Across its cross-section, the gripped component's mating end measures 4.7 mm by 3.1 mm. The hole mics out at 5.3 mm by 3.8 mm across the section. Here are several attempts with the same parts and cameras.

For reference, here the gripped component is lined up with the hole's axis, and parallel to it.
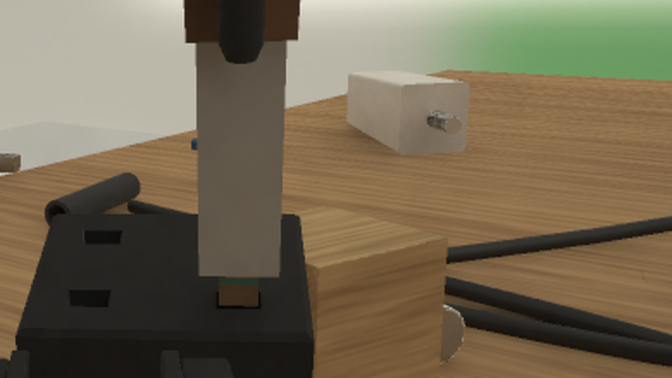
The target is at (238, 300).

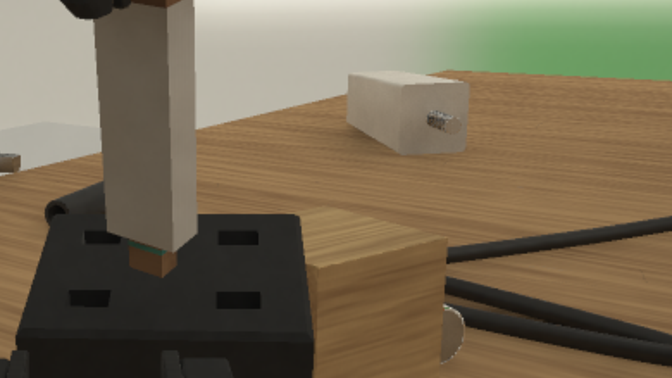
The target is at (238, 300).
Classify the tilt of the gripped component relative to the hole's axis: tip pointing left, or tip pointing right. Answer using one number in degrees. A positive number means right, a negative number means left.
0

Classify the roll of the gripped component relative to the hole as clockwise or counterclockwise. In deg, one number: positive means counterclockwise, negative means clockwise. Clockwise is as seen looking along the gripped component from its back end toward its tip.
-30
